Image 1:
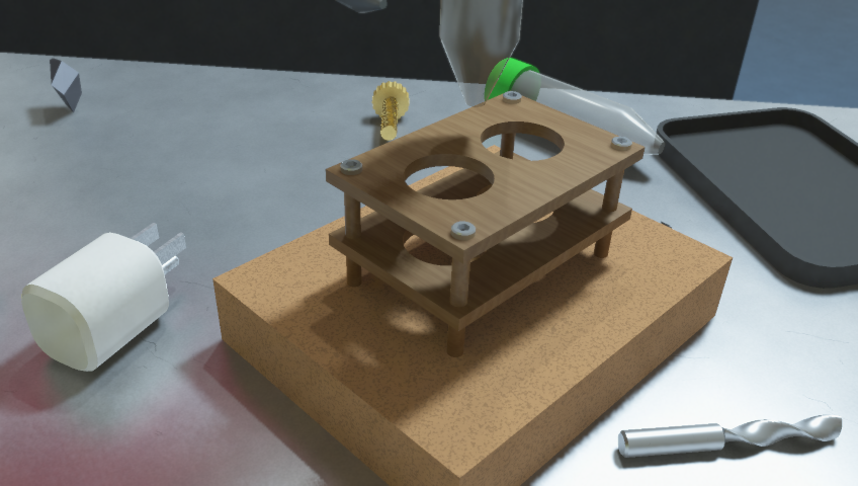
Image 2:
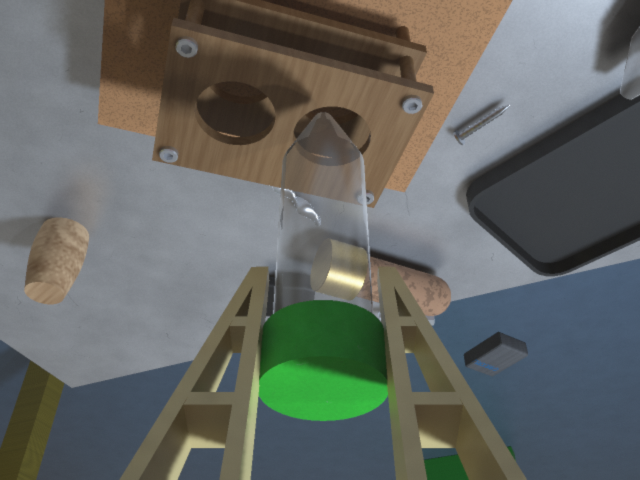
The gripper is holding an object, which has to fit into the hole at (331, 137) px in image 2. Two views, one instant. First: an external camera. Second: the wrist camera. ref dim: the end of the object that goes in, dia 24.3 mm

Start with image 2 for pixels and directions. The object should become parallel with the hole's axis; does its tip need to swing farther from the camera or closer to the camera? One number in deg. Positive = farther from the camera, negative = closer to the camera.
-0.7
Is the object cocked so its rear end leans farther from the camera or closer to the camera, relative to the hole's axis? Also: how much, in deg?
0.7 degrees closer
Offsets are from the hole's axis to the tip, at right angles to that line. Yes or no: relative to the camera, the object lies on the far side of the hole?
No
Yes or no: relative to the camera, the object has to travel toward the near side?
No
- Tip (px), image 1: (475, 103)
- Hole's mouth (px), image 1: (522, 140)
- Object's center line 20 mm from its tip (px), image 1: (479, 42)
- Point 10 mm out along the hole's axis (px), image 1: (525, 111)
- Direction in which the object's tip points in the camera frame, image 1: [-0.02, 0.82, 0.57]
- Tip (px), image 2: (323, 119)
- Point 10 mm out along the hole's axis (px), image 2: (331, 157)
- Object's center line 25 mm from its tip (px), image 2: (323, 173)
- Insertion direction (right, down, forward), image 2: [0.01, -0.75, 0.66]
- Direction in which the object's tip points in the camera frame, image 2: [0.00, -0.74, 0.67]
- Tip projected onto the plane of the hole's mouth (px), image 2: (323, 100)
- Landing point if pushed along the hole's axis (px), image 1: (473, 131)
